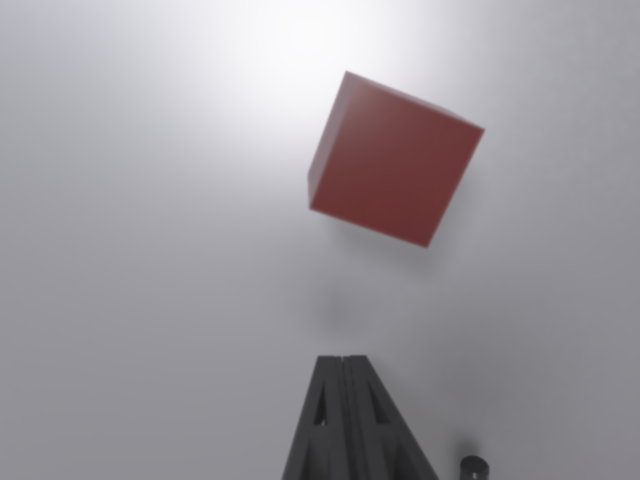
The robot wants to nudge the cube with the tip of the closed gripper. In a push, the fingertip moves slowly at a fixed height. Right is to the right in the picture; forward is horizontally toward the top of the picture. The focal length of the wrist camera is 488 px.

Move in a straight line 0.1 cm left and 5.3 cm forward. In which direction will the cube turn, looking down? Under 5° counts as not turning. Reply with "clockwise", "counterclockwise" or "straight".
clockwise

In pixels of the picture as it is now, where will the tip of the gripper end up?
(339, 171)

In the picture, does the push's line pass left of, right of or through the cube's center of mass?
Left of it
